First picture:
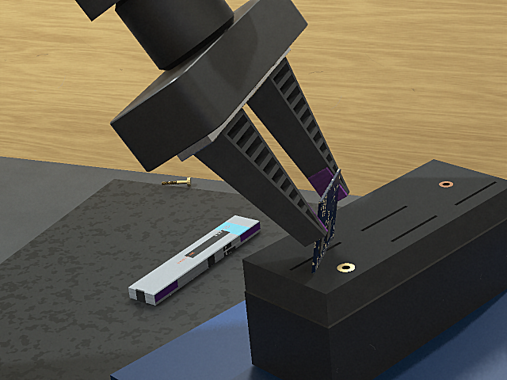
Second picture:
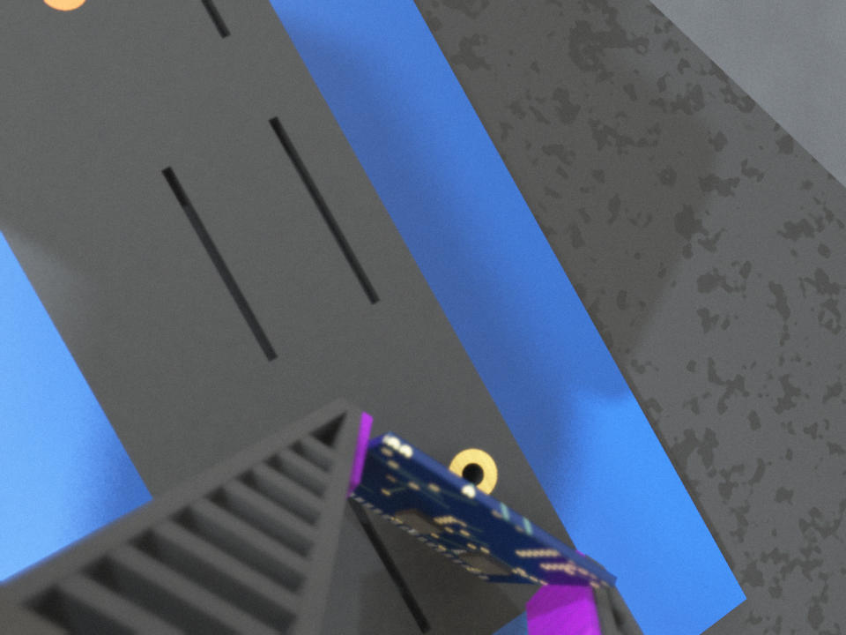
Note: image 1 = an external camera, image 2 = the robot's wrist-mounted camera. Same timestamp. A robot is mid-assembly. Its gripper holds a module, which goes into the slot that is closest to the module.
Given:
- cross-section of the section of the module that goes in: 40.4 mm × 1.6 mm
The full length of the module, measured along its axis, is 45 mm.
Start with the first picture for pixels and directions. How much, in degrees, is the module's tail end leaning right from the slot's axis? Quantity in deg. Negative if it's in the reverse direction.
+9

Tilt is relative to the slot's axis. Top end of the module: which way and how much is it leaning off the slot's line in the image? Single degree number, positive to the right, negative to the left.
9°

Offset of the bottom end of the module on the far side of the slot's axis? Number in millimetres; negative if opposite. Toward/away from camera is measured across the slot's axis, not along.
-4.0

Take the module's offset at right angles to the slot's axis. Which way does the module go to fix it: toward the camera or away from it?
Away from the camera, 4.0 mm.

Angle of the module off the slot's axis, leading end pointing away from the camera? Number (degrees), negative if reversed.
+4

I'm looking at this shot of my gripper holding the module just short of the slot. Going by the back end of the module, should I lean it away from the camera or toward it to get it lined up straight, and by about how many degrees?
Away from the camera, 4°

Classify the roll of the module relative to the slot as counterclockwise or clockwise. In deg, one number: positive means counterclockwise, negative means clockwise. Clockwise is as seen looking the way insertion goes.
+28

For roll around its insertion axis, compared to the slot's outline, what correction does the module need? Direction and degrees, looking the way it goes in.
Clockwise 28°
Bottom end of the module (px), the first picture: (322, 255)
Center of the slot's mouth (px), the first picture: (316, 255)
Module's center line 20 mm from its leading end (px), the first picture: (326, 224)
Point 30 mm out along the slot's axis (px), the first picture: (312, 207)
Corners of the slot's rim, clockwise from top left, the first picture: (289, 269), (339, 241), (341, 242), (291, 270)
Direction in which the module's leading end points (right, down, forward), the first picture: [-0.07, 0.87, 0.48]
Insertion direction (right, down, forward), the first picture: [0.09, 0.91, 0.41]
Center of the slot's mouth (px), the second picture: (374, 537)
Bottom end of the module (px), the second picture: (401, 523)
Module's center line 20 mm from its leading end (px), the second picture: (441, 519)
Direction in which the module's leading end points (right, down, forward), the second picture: [-0.35, 0.24, 0.90]
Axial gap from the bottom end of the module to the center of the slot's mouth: 2.2 mm
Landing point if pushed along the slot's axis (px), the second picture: (399, 522)
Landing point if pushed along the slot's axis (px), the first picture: (322, 258)

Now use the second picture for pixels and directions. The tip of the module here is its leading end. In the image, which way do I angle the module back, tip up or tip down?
Tip up

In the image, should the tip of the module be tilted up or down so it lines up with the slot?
up
